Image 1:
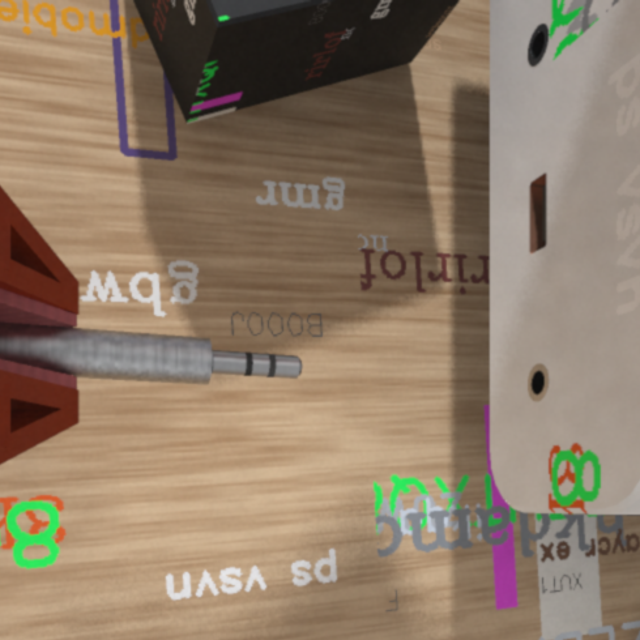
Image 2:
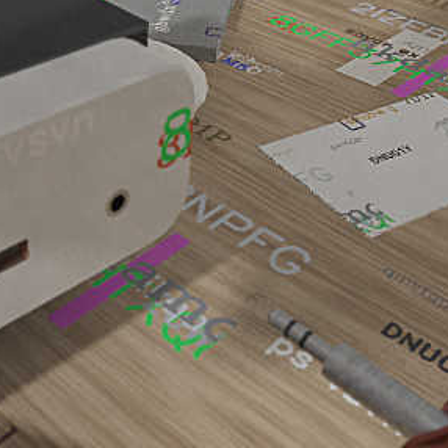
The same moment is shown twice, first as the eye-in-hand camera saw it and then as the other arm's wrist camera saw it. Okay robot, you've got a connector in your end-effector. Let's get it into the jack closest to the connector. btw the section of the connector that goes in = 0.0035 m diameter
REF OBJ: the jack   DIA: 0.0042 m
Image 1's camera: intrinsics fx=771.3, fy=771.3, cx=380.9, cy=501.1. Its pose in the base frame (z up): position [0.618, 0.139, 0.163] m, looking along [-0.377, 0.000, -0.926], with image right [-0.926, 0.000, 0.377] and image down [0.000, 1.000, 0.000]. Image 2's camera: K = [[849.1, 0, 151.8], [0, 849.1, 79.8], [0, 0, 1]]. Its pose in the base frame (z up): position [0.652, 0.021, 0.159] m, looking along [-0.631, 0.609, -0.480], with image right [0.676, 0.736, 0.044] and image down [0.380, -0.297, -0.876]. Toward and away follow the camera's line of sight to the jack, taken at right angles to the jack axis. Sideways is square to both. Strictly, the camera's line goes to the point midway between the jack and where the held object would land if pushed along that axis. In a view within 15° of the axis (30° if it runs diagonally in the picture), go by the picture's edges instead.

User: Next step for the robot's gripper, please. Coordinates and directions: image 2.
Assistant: It's lined up and straight, so guide it straight in.
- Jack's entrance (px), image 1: [538, 382]
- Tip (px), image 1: [299, 367]
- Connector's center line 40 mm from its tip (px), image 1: [12, 348]
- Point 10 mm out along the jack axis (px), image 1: [488, 379]
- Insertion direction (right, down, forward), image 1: [0.93, 0.00, 0.38]
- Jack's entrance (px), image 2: [117, 203]
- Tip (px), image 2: [271, 315]
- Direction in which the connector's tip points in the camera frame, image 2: [-0.68, -0.38, 0.63]
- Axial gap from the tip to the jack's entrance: 43 mm
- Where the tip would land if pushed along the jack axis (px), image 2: [117, 203]
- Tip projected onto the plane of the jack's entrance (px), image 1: [537, 383]
